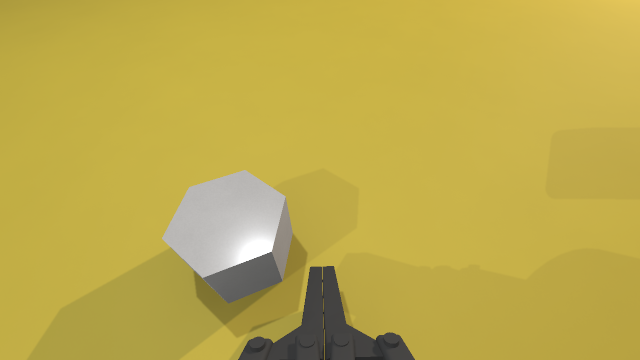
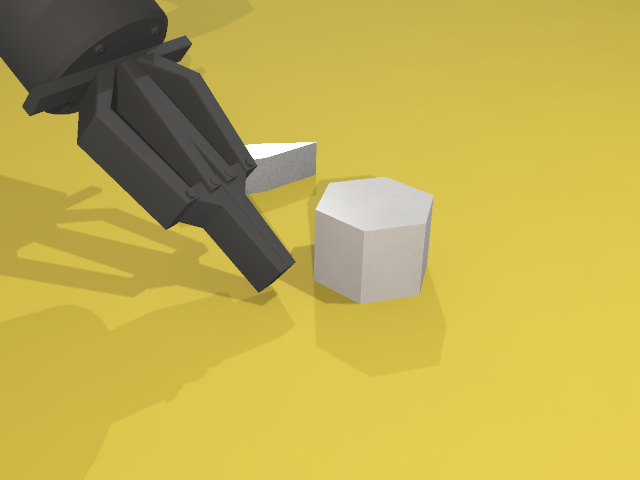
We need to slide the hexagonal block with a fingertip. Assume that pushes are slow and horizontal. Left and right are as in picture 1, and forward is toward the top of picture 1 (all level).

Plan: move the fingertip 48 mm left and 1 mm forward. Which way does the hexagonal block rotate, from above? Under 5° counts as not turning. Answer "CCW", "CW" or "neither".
CW
